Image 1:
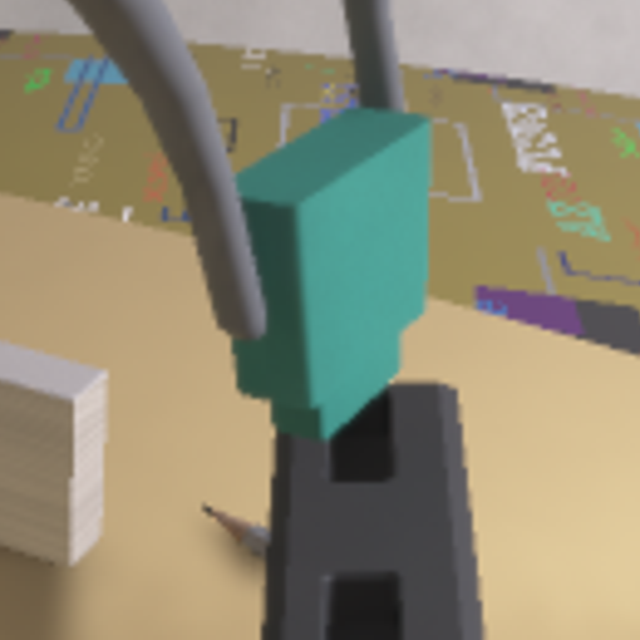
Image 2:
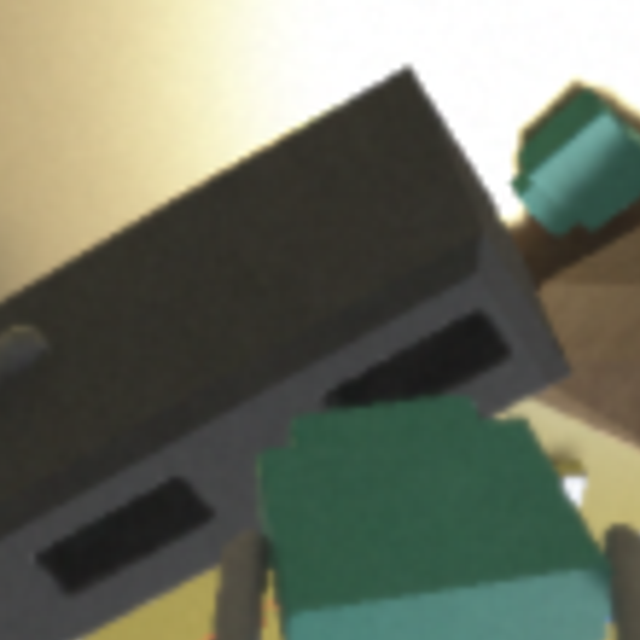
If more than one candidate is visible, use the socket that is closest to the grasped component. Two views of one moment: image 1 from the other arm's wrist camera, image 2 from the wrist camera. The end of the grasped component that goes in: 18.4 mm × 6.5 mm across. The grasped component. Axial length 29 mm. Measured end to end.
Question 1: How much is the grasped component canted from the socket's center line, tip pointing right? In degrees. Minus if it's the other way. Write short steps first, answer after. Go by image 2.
Tip at [379, 429]
20 mm back along its center line: [428, 564]
If it were straight, that would be at [420, 569]
The difference has a component of 9.1 px right
At about 11.14 px/mm, that's 9.1 / 11.14 = 0.8 mm
Its tail end leans asin(0.8 / 20) = 2° that way, so its tip points left
So: -2
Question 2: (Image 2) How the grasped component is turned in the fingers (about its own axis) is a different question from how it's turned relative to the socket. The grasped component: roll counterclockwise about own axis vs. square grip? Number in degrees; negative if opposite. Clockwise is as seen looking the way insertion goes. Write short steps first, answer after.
Across its tip, its midline runs from [292, 441] to [466, 418]
Square in the fingers, that would run from [292, 444] to [466, 415]
So it's rolled about 2° clockwise
So: -2
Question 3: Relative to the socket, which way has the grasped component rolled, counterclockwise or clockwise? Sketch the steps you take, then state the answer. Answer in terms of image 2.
Across its tip, its midline runs from [292, 441] to [466, 418]
Matched to the socket, that would run from [304, 473] to [456, 385]
So it's rolled about 29° clockwise
So: clockwise
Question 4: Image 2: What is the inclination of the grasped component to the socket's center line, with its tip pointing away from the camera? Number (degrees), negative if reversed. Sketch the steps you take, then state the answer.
Tip at [379, 429]
20 mm back along its center line: [428, 564]
If it were straight, that would be at [420, 569]
The difference has a component of 2.3 px closer to the camera
At about 7.84 px/mm, that's 2.3 / 7.84 = 0.3 mm
Its tail end leans asin(0.3 / 20) = 1° that way, so its tip points farther from the camera
So: 1
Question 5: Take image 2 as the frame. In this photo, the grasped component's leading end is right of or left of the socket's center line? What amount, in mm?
4.9 mm left
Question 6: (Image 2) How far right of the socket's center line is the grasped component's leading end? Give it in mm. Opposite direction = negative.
-4.9
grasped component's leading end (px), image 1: [338, 400]
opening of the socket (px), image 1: [359, 433]
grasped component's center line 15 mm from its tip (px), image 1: [332, 275]
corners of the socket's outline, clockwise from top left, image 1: [329, 391], [388, 389], [392, 478], [328, 480]
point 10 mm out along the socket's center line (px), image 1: [356, 357]
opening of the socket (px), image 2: [415, 376]
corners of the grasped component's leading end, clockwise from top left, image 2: [291, 416], [467, 393], [465, 442], [293, 466]
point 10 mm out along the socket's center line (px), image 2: [435, 438]
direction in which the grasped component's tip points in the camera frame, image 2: [-0.23, -0.59, 0.77]
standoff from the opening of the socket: 7.3 mm
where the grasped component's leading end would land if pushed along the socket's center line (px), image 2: [366, 384]
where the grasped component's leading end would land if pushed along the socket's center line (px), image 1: [341, 455]
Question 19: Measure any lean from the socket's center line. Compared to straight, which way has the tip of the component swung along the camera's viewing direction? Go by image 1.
Toward the camera
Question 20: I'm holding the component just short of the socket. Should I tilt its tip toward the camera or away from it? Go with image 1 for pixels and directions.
Away from the camera.
